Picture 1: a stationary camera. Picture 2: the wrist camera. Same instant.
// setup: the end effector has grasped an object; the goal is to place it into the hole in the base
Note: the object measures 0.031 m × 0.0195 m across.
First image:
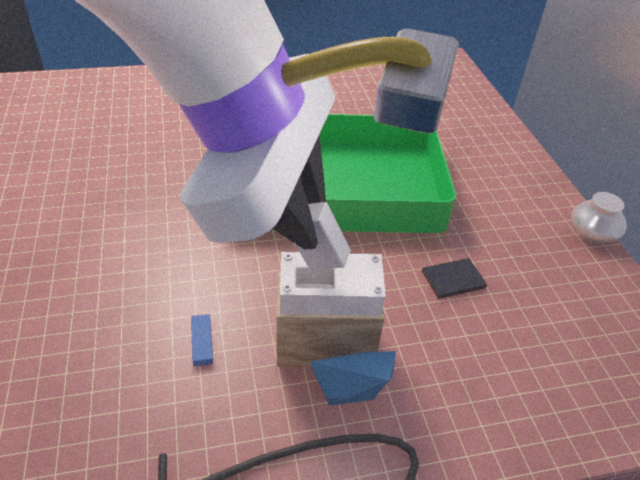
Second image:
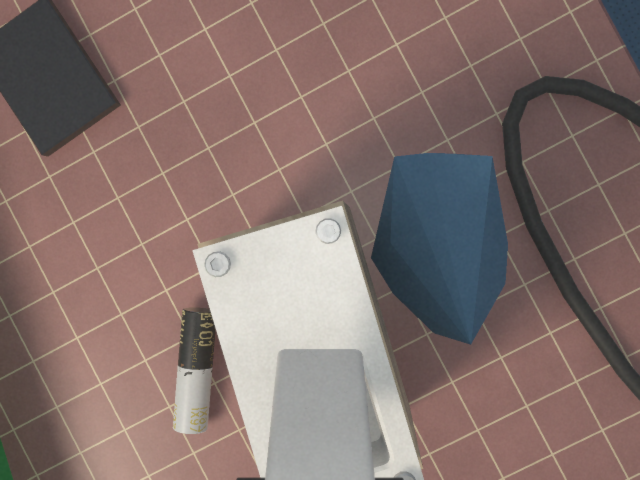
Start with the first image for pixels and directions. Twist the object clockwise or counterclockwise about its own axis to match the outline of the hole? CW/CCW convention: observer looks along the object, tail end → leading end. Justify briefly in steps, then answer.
Across its leading end, its midline runs from (313, 261) to (347, 259)
Matched to the hole, that would run from (313, 265) to (347, 255)
So it's rolled about 16° clockwise
Answer: counterclockwise
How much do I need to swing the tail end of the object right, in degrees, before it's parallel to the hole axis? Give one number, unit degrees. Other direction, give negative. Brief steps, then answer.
Leading end at (330, 260)
20 mm back along its center line: (320, 242)
If it were straight, that would be at (331, 243)
The difference has a component of 11.6 px left
At about 1.34 px/mm, that's 11.6 / 1.34 = 8.7 mm
Its tail end leans asin(8.7 / 20) = 26° that way, so its leading end points right
Answer: 26
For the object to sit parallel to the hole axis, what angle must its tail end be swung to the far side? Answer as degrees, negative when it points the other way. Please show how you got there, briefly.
Leading end at (330, 260)
20 mm back along its center line: (320, 242)
If it were straight, that would be at (331, 243)
The difference has a component of 2.3 px to the far side
At about 1.03 px/mm, that's 2.3 / 1.03 = 2.2 mm
Its tail end leans asin(2.2 / 20) = 6° that way, so its leading end points to the near side
Answer: -6
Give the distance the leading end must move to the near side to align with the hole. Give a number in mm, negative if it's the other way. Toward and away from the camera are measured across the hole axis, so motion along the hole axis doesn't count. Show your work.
The first image: leading end at (330, 260), hole at (315, 277)
The second image: leading end at (320, 399), hole at (340, 418)
Let g be the gap along the axis, d the offset away from the first image's camera, and s the offset to the right in the first image
s ≈ 10.4 mm
In the first image it looks 14.0 mm out along the axis: 0.59 g + 0.8 d - 0.02 s = 14.0
In the second image it looks -3.9 mm across the axis (right is positive): -1.0 d - 0.01 s = -3.9
Solving: g = 18.9 mm, d = 3.8 mm
Answer: 3.8
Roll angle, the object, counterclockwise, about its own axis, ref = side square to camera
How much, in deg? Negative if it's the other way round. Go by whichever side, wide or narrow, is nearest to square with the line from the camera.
-36
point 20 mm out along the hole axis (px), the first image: (316, 261)
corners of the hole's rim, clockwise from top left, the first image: (295, 267), (334, 268), (335, 288), (295, 287)
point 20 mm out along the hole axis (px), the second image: (344, 440)
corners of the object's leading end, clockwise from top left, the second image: (282, 350), (357, 350), (354, 445), (285, 445)
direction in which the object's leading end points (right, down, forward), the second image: [0.00, -0.44, 0.90]
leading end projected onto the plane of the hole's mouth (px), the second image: (318, 383)
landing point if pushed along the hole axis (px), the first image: (328, 274)
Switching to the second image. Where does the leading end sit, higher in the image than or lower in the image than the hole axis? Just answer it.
higher
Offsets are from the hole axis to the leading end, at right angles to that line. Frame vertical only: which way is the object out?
Toward the top
